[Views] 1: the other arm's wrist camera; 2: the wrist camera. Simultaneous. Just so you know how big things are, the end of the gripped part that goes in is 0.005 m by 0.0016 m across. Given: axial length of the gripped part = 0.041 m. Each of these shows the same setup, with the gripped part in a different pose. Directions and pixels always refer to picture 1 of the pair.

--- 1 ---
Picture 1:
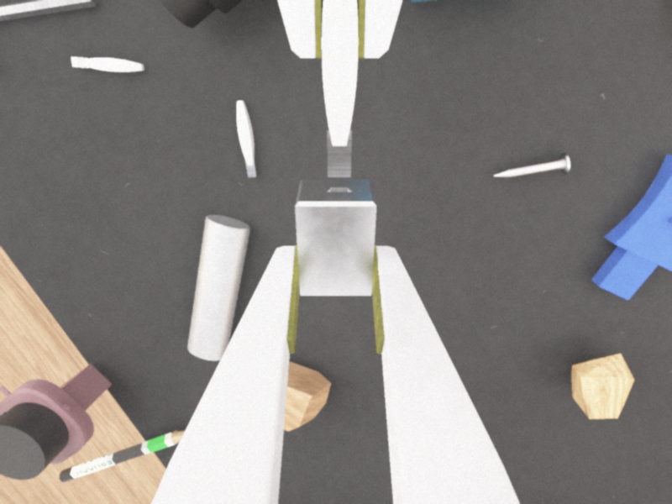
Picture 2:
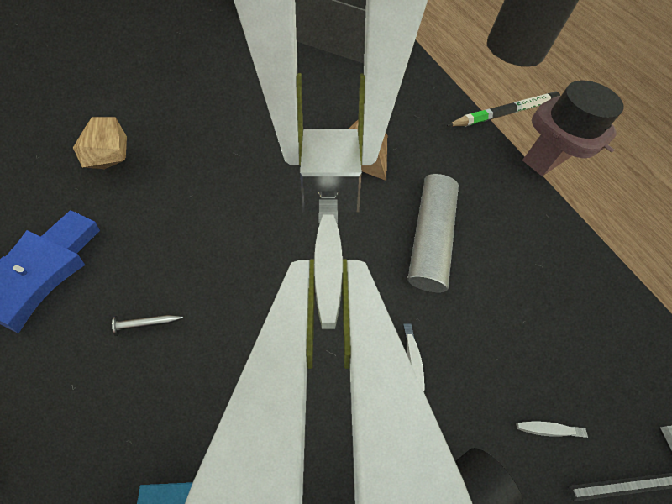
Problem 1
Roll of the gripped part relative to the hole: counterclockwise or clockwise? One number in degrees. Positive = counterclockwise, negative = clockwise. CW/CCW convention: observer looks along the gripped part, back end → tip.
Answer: 0.0
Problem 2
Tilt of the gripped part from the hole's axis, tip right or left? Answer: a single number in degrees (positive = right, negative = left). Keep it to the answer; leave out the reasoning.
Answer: 0.0
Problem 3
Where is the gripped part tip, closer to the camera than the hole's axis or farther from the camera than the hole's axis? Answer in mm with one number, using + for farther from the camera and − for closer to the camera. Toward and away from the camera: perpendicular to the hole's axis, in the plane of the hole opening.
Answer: 0
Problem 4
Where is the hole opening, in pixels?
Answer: (339, 189)
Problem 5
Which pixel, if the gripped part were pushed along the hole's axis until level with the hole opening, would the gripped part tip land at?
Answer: (339, 189)
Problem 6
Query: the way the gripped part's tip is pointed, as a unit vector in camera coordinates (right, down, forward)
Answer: [0.00, 0.85, 0.52]

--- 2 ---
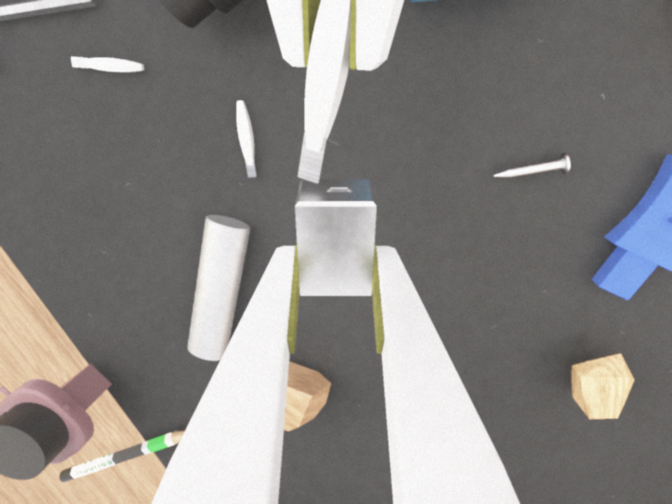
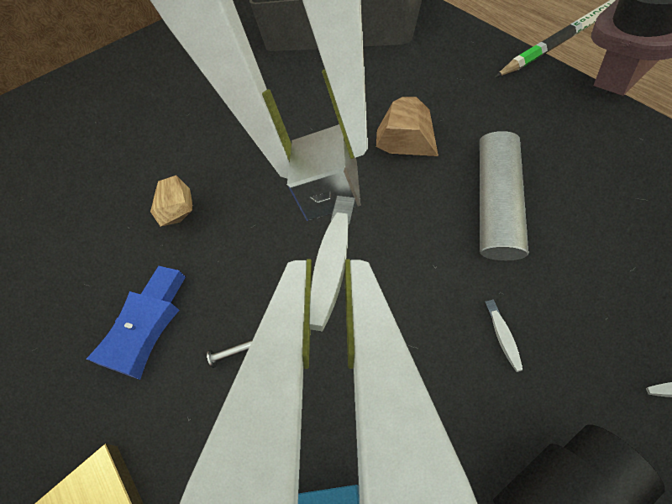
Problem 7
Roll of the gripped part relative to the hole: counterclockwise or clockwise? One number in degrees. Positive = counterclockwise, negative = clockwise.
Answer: -20.3
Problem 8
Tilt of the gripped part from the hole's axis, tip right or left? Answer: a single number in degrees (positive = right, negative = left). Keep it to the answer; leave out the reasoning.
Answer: -11.0
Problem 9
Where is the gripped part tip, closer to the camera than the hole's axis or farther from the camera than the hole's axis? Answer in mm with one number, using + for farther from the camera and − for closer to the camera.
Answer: 2
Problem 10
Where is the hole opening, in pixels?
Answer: (339, 189)
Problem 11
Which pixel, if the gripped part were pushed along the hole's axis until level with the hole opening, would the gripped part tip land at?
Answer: (309, 187)
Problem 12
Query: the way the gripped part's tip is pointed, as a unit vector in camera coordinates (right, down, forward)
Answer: [-0.19, 0.83, 0.52]

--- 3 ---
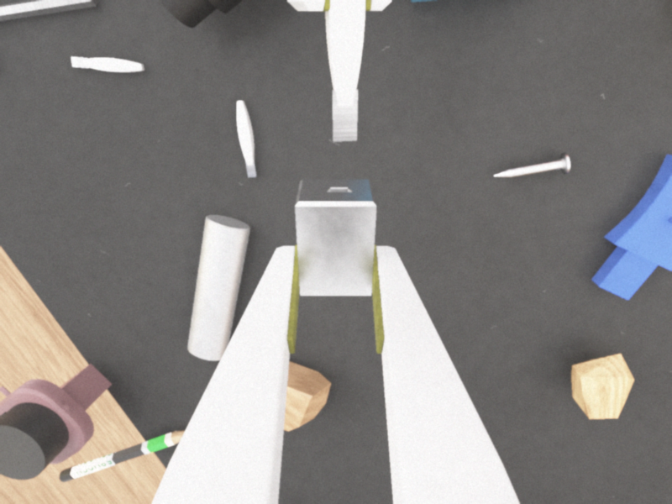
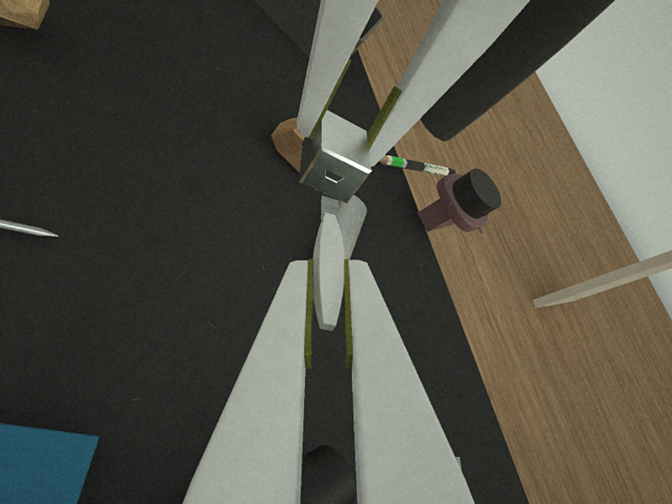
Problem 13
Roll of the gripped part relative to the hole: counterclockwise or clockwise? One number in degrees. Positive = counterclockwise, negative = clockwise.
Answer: 7.8
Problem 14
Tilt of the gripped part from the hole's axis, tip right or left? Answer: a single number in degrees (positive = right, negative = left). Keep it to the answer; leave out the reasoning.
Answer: 0.4
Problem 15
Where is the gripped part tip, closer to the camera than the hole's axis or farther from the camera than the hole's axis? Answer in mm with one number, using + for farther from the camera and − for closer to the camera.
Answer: 1
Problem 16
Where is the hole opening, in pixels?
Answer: (339, 189)
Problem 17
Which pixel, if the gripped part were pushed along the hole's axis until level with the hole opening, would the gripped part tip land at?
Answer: (343, 188)
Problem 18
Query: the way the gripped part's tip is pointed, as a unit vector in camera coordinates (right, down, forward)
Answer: [0.01, 0.87, 0.50]

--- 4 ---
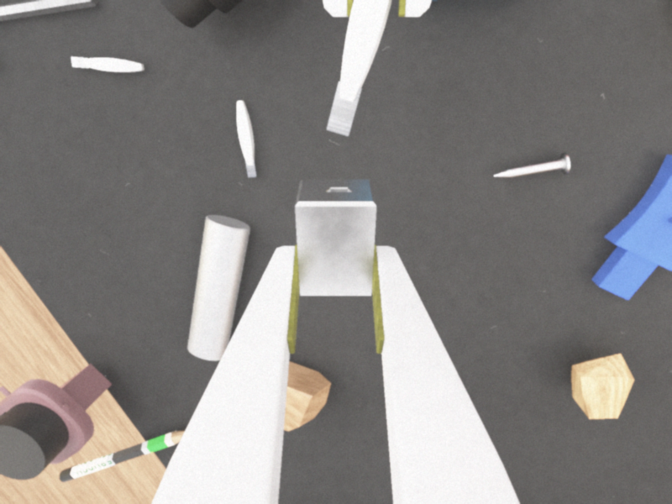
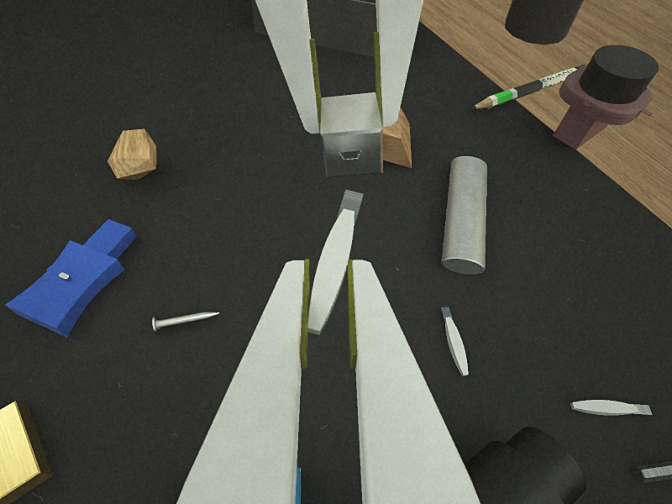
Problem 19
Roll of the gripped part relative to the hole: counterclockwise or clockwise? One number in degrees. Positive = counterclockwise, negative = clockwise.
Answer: -11.7
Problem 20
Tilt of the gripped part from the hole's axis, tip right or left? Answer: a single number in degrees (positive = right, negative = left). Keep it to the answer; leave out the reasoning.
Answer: -15.3
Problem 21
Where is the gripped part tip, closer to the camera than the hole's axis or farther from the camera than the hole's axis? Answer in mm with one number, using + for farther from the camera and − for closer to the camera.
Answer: 5
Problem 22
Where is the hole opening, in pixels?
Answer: (339, 189)
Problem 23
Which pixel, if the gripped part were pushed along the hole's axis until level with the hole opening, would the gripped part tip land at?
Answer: (337, 181)
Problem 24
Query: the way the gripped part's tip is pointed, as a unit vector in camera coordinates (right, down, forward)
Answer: [-0.27, 0.89, 0.36]
